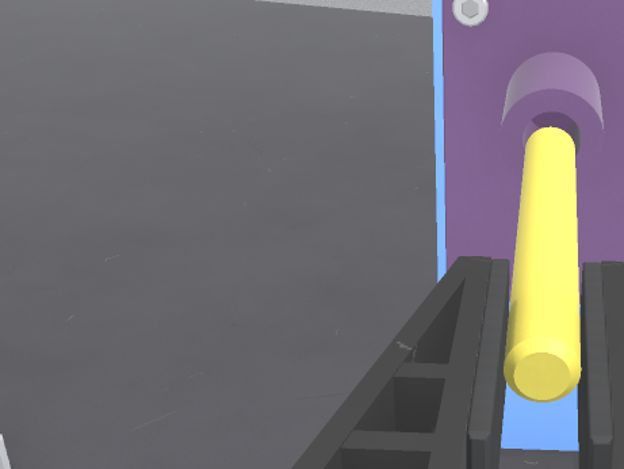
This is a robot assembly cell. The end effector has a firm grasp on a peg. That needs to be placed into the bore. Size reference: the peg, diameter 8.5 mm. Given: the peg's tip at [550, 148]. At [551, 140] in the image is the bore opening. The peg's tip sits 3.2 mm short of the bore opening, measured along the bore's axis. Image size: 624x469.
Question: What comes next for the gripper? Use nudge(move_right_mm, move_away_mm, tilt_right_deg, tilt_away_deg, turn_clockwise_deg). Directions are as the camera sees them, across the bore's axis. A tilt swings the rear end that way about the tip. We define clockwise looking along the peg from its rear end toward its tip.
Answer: nudge(0.2, -0.4, 0, 0, 0)

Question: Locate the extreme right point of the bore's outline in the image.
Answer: [581, 141]

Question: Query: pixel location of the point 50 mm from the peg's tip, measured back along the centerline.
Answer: [545, 283]

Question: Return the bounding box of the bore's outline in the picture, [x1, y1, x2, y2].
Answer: [522, 111, 581, 167]

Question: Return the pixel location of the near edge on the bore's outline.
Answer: [552, 111]

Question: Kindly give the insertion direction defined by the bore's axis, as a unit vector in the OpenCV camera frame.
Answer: [0.02, -0.46, 0.89]

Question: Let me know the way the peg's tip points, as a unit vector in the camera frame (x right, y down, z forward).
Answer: [0.02, -0.47, 0.88]

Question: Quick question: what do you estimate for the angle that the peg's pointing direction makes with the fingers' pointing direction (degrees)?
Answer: 0°

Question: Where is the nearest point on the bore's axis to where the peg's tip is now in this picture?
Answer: [551, 146]

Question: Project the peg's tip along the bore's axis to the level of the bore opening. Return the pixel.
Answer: [550, 142]
